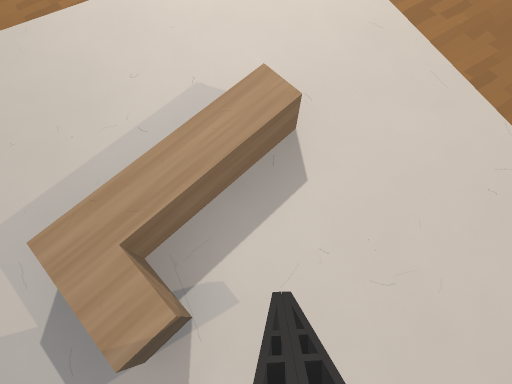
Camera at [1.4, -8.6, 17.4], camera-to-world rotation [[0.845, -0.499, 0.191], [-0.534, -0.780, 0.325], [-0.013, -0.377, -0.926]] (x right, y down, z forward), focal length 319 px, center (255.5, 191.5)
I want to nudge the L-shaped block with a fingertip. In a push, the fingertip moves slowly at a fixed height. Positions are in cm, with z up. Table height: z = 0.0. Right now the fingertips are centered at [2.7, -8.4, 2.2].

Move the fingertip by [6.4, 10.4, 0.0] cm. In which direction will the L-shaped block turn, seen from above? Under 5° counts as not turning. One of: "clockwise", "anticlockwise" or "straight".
anticlockwise

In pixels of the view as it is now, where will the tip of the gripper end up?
[273, 84]

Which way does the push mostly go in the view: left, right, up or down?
up

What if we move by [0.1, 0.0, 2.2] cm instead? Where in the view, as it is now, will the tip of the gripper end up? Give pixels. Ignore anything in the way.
[287, 296]
